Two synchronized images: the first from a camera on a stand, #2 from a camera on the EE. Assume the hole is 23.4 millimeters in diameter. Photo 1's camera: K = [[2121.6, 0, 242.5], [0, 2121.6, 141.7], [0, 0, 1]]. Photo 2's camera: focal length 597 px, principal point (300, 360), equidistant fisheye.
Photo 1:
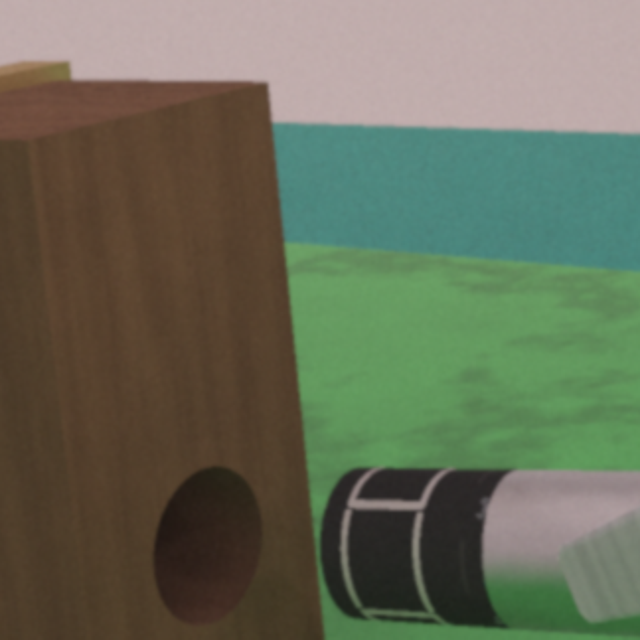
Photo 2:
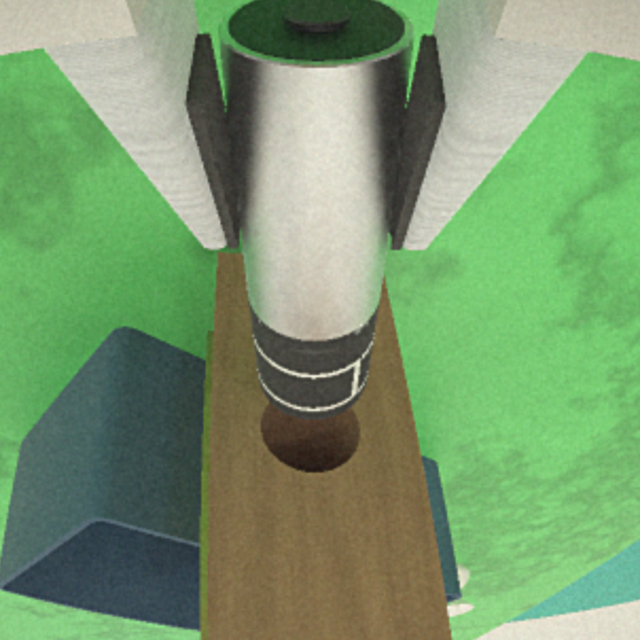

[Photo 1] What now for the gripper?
Tilt the held cell's back end 8° down in the image and 6° closer to the camera, pivoting on its leading end. Move the held cell 5 mm down in the image and 2 mm closer to the camera. Then guide it straight in.
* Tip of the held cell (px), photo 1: (358, 542)
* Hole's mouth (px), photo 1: (209, 545)
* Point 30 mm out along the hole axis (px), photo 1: (367, 579)
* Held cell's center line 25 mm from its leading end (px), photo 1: (517, 549)
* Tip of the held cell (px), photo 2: (313, 372)
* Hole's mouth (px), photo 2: (311, 427)
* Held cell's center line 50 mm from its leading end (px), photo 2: (315, 162)
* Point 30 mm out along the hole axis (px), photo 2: (333, 345)
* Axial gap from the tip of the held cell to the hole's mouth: 26 mm
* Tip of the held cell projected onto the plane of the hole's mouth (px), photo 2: (296, 440)
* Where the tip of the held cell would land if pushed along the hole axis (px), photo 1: (223, 515)
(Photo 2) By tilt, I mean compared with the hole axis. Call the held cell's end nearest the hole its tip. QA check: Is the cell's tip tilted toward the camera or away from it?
The tip is tilted 7° away from the camera.
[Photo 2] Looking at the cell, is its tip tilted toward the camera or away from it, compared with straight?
away
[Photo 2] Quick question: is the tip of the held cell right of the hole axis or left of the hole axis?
Left
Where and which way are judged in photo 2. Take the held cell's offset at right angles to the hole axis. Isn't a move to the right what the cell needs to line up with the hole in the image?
Yes
